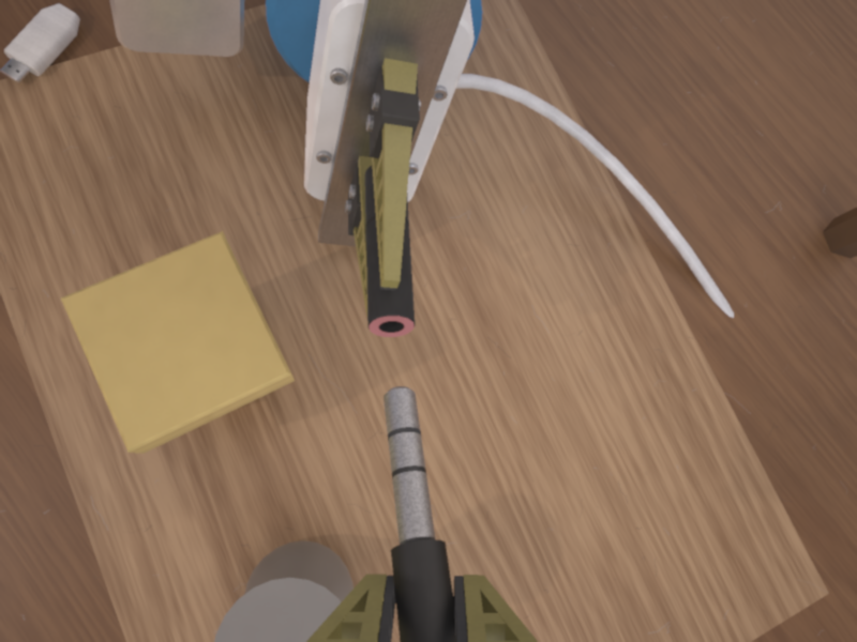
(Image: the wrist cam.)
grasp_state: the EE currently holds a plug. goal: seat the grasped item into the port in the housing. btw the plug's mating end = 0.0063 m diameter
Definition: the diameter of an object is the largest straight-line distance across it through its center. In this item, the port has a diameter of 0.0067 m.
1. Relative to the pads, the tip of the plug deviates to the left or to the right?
Left

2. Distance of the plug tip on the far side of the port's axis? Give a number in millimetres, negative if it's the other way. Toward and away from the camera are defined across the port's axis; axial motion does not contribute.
-29.5

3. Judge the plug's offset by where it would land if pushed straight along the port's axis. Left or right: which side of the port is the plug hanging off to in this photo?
right

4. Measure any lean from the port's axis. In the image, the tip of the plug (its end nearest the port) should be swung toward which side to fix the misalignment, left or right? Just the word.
right

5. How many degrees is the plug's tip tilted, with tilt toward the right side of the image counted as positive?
-4°

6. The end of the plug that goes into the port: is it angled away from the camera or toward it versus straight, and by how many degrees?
Away from the camera, 4°

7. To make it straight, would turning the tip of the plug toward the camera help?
Yes
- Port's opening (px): (391, 326)
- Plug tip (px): (398, 391)
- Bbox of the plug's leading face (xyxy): [387, 386, 409, 396]
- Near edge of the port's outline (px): (391, 320)
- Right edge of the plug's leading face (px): (409, 390)
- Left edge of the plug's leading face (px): (387, 392)
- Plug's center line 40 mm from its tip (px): (425, 609)
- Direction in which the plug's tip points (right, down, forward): [-0.14, -0.84, 0.52]
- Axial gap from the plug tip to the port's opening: 30.0 mm
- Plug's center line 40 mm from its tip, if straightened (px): (408, 612)
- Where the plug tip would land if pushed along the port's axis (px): (393, 264)
